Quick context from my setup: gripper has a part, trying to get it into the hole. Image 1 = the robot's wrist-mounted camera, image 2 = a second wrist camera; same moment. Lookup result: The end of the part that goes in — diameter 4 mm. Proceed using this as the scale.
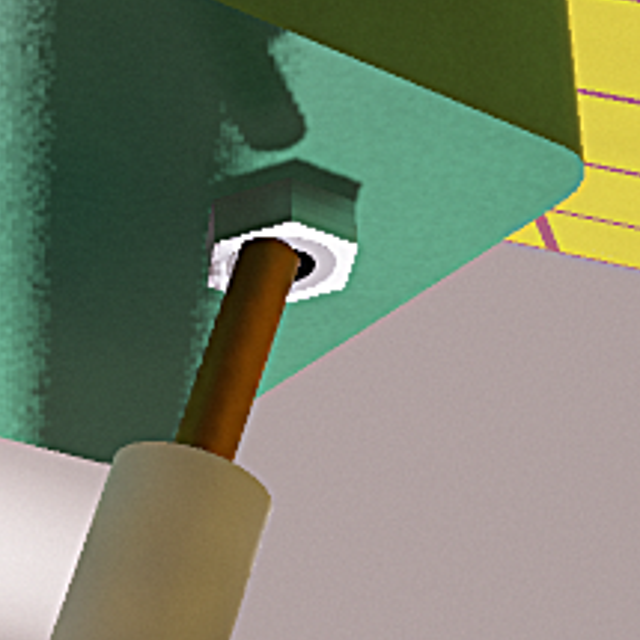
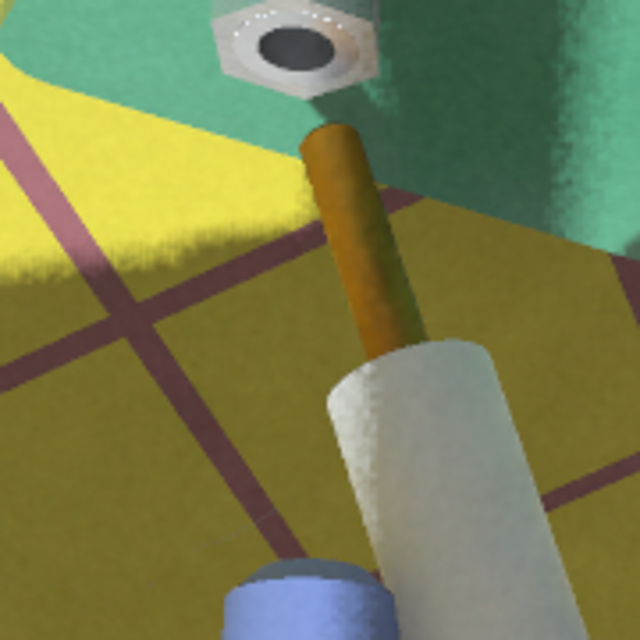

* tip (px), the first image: [272, 247]
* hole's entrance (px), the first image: [280, 266]
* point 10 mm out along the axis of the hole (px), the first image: [286, 396]
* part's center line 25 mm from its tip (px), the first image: [158, 583]
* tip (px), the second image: [326, 135]
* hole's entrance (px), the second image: [296, 48]
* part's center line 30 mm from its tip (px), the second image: [469, 561]
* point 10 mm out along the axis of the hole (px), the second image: [289, 194]
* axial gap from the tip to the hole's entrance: 2.3 mm
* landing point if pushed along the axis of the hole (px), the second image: [327, 104]
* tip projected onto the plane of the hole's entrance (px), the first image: [271, 217]
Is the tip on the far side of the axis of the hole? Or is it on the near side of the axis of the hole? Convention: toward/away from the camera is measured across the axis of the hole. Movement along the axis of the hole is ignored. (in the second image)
far side
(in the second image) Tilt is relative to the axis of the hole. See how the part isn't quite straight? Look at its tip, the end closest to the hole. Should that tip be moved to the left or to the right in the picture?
Right
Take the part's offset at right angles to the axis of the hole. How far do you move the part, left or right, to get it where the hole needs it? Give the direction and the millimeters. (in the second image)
2.1 mm left
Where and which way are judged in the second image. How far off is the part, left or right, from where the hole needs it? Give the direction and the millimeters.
2.1 mm right
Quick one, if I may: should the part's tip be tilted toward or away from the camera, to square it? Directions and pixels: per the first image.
Toward
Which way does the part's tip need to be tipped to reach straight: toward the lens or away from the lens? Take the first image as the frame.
Toward the lens, by 3°.
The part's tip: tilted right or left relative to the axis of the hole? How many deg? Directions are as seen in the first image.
right, 18°
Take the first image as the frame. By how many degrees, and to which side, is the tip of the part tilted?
18° to the right
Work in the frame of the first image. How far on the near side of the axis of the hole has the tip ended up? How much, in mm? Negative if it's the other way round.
6.2
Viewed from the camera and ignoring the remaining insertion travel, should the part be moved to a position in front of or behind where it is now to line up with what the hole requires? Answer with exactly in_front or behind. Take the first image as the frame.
behind
